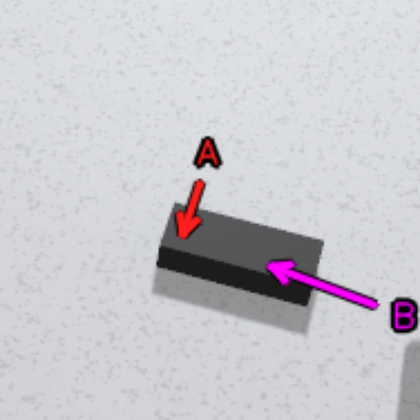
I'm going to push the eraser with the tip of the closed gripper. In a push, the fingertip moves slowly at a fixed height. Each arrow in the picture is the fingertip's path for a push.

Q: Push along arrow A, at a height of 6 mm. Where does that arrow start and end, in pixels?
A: From [199, 183] to [182, 234]

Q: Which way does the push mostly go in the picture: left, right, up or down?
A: down

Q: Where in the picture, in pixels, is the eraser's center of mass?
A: [239, 253]

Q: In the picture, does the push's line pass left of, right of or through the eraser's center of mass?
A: Left of it

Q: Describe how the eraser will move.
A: It slides, and turns counterclockwise by about 20° (seen from above).
